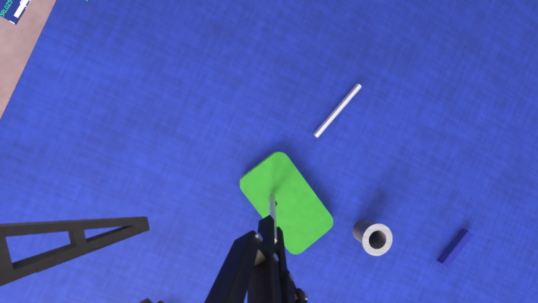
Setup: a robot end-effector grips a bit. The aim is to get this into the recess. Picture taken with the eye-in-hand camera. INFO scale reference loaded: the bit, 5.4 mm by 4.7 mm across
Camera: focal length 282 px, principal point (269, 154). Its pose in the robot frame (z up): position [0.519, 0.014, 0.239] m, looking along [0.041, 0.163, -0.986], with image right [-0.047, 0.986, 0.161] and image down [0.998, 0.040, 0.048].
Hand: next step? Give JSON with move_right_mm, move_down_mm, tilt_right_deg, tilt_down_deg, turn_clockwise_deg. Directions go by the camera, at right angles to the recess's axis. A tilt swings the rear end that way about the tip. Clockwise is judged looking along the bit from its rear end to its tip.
{"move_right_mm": 2.2, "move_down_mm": 7.1, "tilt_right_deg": 9, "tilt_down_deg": -17, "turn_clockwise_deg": -2}
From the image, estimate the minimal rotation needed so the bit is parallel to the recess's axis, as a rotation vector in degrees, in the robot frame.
[-8, -17, 0]
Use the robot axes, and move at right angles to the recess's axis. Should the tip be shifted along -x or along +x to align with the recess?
+x
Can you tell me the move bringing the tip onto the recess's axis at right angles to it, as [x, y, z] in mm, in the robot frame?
[7.0, 2.6, 0.0]
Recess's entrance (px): (273, 203)
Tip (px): (271, 196)
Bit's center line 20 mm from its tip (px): (272, 208)
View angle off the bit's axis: 28°
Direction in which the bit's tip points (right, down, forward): [0.00, -0.33, 0.94]
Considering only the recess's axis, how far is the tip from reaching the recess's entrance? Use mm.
Can't tell exactly from this far: about 0 to 24 mm. A closer look would settle it.
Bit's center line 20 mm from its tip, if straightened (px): (276, 201)
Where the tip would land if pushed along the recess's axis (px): (271, 195)
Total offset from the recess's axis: 7.4 mm
